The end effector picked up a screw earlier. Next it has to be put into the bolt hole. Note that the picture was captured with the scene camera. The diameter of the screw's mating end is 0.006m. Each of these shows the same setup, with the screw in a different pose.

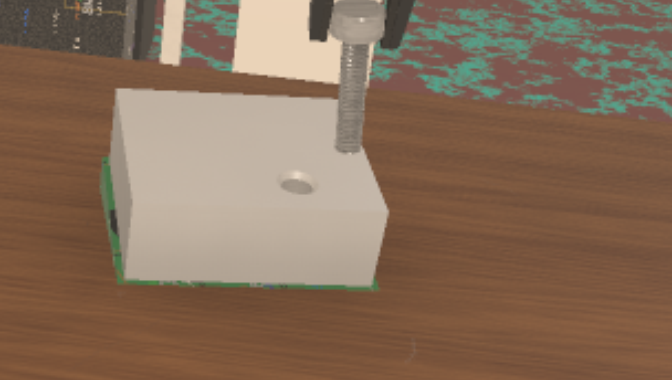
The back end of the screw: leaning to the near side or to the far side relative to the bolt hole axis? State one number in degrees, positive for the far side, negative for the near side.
-1

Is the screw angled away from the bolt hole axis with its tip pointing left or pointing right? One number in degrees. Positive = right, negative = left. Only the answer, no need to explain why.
6

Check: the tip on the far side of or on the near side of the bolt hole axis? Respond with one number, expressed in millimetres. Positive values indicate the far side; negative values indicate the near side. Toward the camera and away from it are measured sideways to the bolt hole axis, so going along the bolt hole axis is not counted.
-3.7
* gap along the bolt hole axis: 13.2 mm

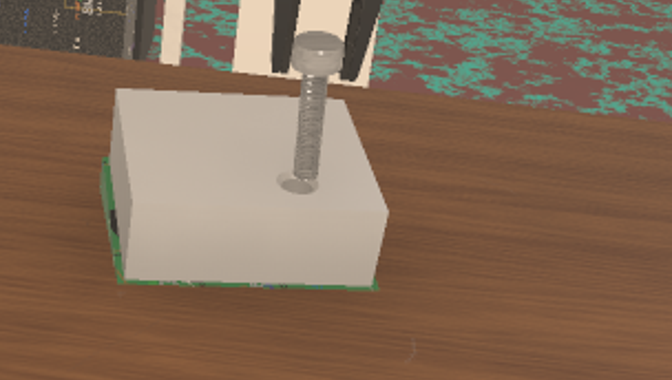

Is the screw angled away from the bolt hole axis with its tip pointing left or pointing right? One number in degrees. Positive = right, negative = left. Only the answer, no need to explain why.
4

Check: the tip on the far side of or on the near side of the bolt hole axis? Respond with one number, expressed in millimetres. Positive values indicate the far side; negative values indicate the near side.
3.5
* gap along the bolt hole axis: 0.4 mm

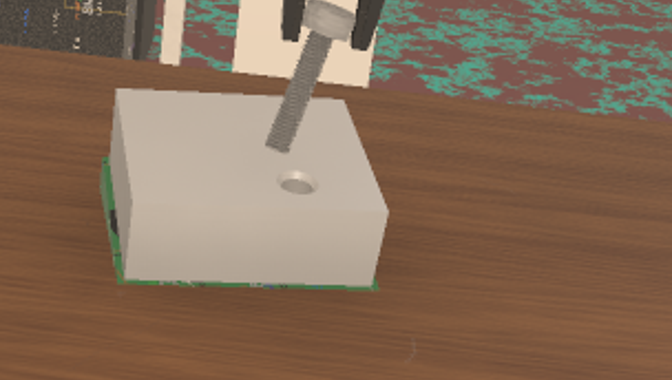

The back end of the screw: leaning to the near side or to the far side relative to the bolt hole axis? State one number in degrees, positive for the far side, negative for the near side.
17

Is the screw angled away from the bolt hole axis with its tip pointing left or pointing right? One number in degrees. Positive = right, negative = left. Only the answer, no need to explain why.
-12

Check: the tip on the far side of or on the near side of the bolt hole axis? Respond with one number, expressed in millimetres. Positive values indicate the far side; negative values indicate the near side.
-1.6
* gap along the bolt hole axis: 8.8 mm

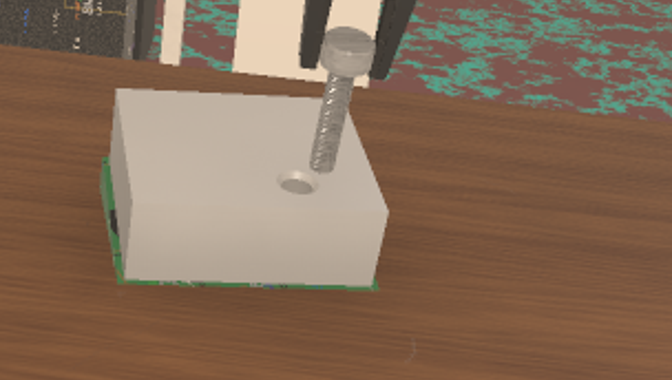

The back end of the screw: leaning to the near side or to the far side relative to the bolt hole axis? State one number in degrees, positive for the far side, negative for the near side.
-6

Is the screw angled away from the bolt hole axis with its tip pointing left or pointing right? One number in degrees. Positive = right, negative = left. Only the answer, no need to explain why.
-1

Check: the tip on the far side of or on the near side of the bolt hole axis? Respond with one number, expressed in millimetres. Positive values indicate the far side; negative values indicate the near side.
0.8
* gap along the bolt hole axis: 4.9 mm

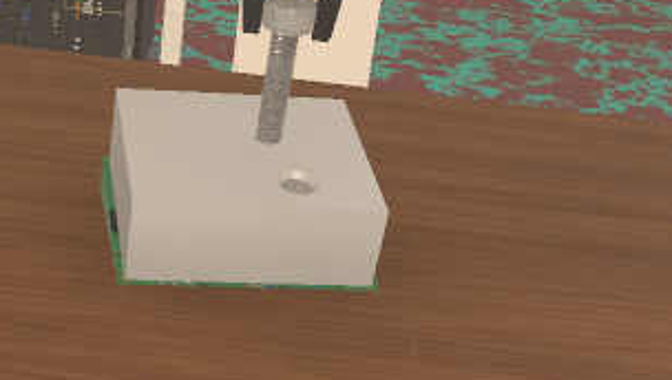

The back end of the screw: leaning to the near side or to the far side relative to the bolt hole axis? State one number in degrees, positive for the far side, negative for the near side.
0

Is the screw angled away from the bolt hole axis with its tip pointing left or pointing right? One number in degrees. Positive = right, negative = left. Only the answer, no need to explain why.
0

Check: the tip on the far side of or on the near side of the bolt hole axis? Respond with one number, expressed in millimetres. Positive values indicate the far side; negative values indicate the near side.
-1.6
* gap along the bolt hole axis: 10.8 mm

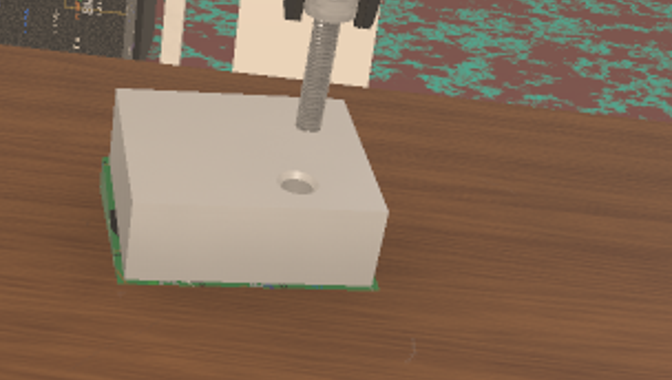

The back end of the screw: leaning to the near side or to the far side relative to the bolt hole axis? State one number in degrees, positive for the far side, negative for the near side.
0

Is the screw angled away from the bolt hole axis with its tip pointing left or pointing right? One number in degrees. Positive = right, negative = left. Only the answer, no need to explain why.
0

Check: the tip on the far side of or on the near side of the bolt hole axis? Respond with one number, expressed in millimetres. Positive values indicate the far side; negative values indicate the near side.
0.0
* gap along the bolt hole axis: 14.7 mm

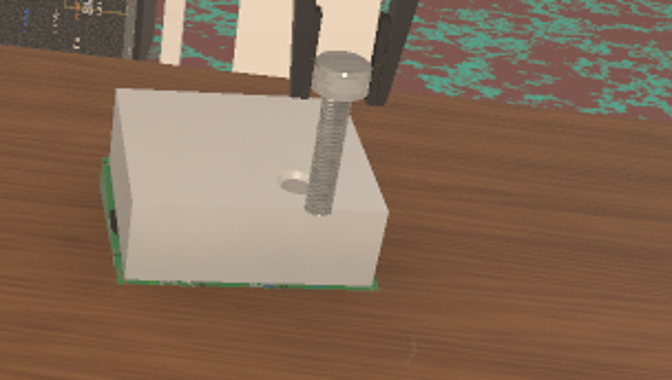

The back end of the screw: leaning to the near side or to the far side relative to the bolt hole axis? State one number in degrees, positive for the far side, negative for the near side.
1

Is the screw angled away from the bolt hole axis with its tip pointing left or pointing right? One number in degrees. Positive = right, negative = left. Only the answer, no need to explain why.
1

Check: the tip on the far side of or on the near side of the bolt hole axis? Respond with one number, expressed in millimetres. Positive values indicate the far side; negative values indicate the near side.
-28.8
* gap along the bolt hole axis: 11.6 mm

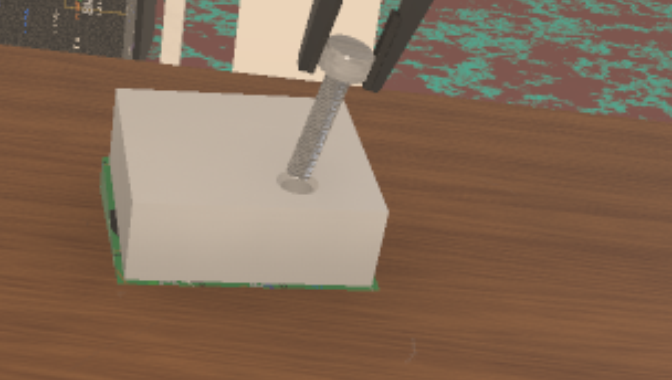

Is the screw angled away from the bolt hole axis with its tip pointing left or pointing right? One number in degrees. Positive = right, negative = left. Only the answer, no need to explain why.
-11

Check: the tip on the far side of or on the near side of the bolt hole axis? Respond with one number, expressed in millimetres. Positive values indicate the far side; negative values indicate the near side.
1.9
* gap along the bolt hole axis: 1.3 mm
